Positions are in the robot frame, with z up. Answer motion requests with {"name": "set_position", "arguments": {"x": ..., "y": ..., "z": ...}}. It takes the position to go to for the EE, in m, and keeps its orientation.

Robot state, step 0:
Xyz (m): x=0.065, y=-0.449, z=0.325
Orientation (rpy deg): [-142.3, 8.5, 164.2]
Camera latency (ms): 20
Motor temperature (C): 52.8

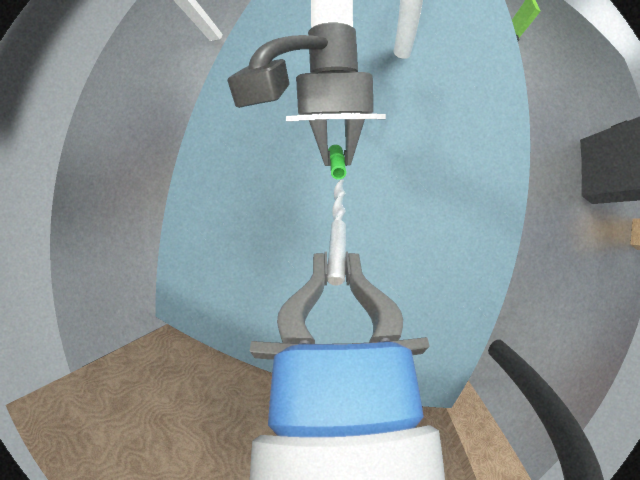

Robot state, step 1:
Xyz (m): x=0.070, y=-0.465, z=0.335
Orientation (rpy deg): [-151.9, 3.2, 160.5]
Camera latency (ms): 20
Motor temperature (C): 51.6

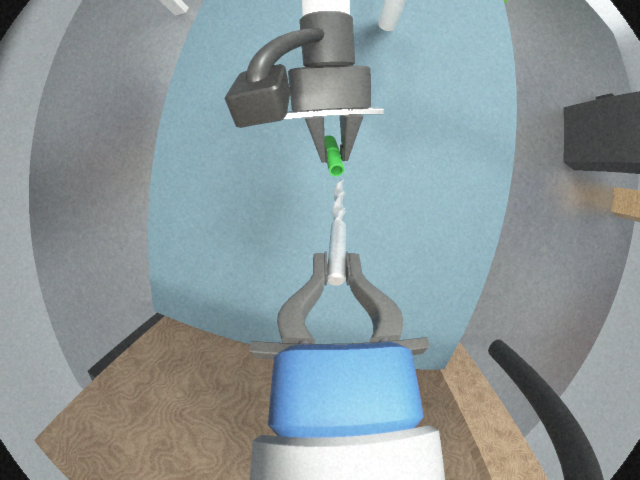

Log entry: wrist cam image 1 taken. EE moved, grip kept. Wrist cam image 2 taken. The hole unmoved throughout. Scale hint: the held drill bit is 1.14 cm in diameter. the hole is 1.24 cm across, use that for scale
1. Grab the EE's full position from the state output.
x=0.070, y=-0.465, z=0.335
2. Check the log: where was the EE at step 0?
x=0.065, y=-0.449, z=0.325
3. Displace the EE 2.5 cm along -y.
{"name": "set_position", "arguments": {"x": 0.070, "y": -0.490, "z": 0.335}}
